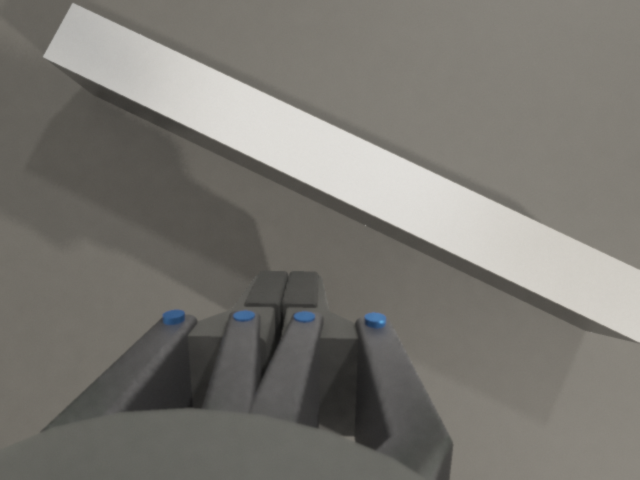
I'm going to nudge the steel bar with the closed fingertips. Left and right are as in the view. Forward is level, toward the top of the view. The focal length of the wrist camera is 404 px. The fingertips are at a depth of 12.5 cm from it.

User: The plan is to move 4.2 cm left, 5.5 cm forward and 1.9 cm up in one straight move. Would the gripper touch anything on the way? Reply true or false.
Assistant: false

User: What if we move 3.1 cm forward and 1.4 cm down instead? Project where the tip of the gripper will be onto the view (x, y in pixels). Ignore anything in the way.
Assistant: (292, 216)
